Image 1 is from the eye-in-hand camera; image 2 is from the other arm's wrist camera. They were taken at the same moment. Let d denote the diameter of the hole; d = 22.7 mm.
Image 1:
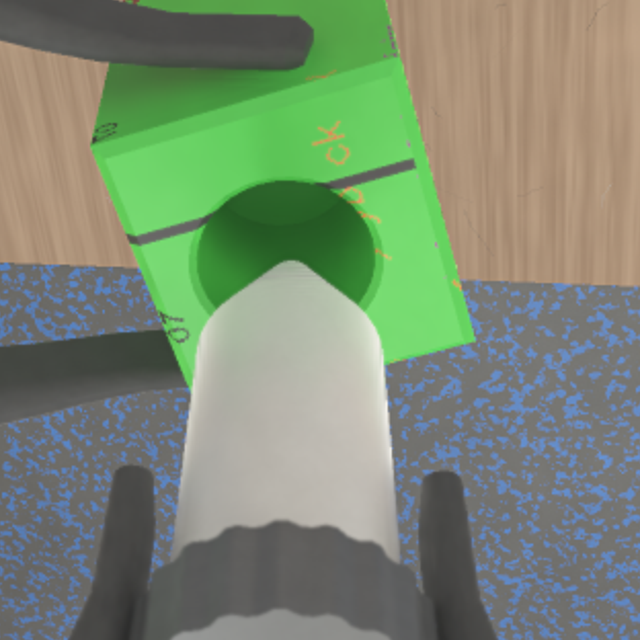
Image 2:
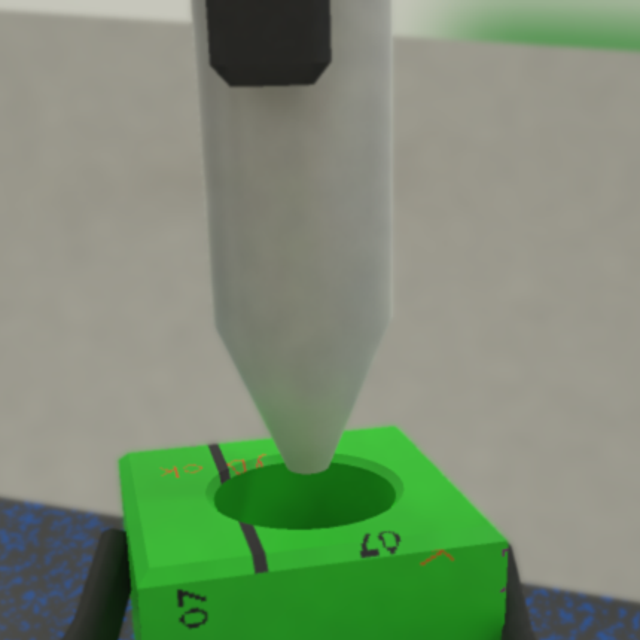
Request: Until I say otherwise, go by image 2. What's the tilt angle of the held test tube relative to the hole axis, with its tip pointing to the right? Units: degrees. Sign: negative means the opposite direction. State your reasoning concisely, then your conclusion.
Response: Tip at (307, 465)
30 mm back along its center line: (299, 221)
If it were straight, that would be at (301, 220)
The difference has a component of 2.5 px to the left
At about 8.81 px/mm, that's 2.5 / 8.81 = 0.3 mm
Its back end leans asin(0.3 / 30) = 1° that way, so its tip points to the right
So: 1
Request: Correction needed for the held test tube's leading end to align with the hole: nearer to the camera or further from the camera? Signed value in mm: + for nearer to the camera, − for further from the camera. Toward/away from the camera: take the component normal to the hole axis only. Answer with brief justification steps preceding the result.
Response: Image 2: tip at (307, 465), hole at (304, 487)
Image 1: tip at (291, 279), hole at (286, 265)
Let g be the gap along the axis, d the offset away from image 2's camera, and s the offset to the right in image 2
s ≈ 0.5 mm
In image 2 it looks 2.7 mm out along the axis: 0.92 g + 0.39 d = 2.7
In image 1 it looks 0.5 mm across the axis (right is positive): 1.0 d + 0.03 s = 0.5
Solving: g = 2.7 mm, d = 0.5 mm
So: 0.5
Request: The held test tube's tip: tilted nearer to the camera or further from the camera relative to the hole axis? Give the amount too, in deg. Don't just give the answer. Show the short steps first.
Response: Tip at (307, 465)
30 mm back along its center line: (299, 221)
If it were straight, that would be at (301, 220)
The difference has a component of 1.3 px nearer to the camera
At about 1.21 px/mm, that's 1.3 / 1.21 = 1.1 mm
Its back end leans asin(1.1 / 30) = 2° that way, so its tip points further from the camera
So: 2° further
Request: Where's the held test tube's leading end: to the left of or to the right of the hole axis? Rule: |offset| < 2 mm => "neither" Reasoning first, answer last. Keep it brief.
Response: Tip at (307, 465), hole at (304, 487)
Gap along the axis ≈ 2.8 mm
Pushed straight in, it lands at (308, 485)
Its miss has a component of 3.8 px to the right
Scale that way ≈ 8.02 px/mm
Offset = 3.8 / 8.02 = 0.5 mm
So: neither
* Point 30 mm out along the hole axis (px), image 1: (293, 401)
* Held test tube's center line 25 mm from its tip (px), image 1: (289, 391)
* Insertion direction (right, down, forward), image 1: [-0.02, -0.53, 0.85]
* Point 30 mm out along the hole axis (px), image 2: (298, 245)
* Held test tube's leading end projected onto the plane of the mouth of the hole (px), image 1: (290, 268)
